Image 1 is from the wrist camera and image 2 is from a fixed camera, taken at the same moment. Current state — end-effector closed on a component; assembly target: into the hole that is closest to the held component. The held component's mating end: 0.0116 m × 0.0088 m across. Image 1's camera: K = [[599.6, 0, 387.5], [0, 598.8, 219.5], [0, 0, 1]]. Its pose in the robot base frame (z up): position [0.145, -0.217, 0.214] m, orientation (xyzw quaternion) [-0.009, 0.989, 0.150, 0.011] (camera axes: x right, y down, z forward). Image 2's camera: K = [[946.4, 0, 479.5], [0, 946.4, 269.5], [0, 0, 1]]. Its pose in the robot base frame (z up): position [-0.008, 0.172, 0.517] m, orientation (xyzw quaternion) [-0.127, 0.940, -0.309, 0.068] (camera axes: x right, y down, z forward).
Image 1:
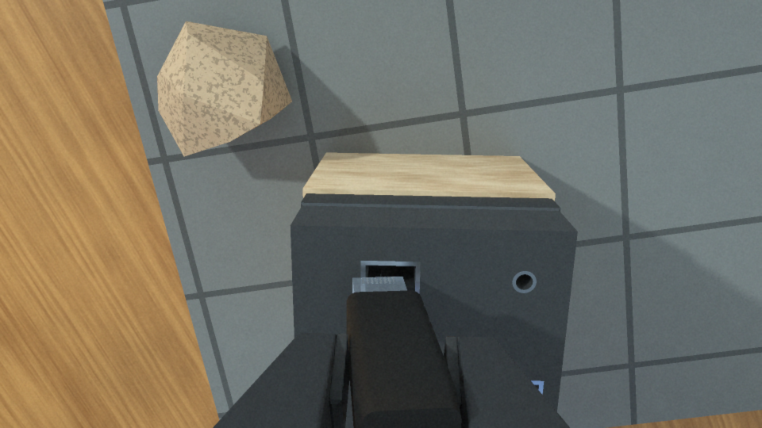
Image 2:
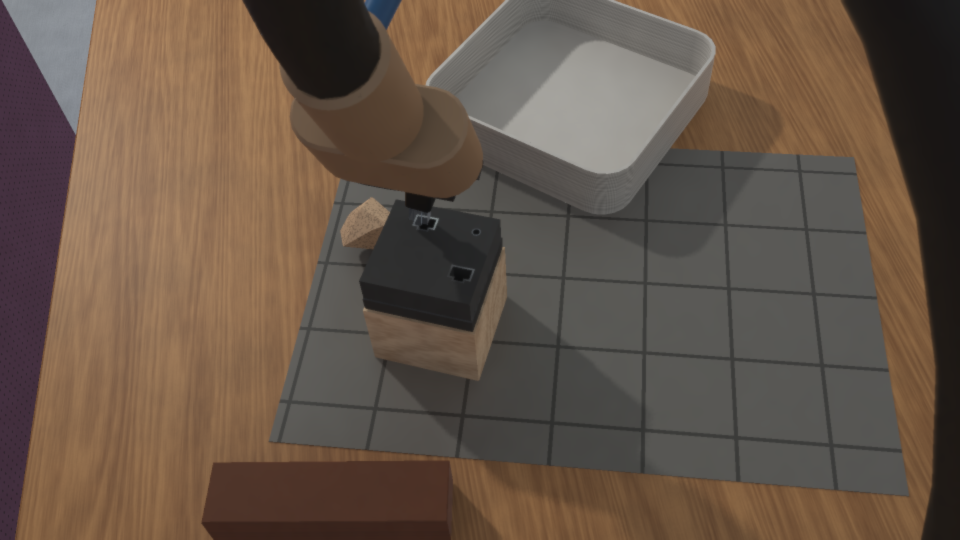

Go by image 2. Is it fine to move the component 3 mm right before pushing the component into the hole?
Not yet. Swing the component's rear end 7° left and 3° away from the camera, pivoting on its tip. Then make that move, and push it straight in.
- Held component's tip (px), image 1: (377, 289)
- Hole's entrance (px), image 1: (390, 279)
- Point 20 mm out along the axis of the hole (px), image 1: (388, 316)
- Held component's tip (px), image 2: (419, 218)
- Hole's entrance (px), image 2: (425, 222)
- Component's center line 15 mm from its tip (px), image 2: (420, 202)
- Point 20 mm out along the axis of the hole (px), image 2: (422, 200)
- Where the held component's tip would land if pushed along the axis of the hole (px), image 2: (420, 222)
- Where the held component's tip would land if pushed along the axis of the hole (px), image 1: (378, 282)

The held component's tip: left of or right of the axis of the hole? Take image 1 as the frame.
Left

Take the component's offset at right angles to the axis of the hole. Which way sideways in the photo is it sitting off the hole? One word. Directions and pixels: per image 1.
left
